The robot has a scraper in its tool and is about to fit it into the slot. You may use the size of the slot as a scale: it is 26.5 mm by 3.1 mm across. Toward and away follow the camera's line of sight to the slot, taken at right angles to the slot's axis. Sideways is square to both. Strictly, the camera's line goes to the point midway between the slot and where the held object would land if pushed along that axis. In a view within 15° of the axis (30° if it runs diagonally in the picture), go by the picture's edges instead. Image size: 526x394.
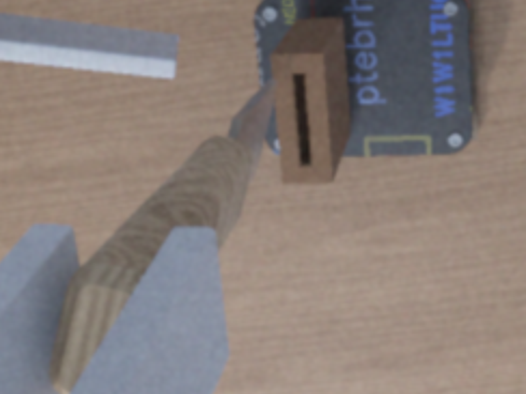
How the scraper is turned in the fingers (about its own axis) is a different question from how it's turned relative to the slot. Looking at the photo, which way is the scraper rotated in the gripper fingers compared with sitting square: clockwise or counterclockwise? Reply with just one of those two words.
clockwise
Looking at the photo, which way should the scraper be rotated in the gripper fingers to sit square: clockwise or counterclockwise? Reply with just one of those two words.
counterclockwise
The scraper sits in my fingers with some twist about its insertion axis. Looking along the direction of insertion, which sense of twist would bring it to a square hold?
Counterclockwise
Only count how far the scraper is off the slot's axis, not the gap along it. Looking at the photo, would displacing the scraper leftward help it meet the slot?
No
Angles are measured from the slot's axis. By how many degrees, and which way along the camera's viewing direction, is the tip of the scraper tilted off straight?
10° away from the camera
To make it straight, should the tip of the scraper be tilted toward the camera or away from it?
The tip should be tilted 10° toward the camera.
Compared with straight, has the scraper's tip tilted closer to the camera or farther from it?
Farther from the camera.
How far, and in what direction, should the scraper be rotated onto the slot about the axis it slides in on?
16 degrees counterclockwise
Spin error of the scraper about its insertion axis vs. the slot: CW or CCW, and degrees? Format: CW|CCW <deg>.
CW 16
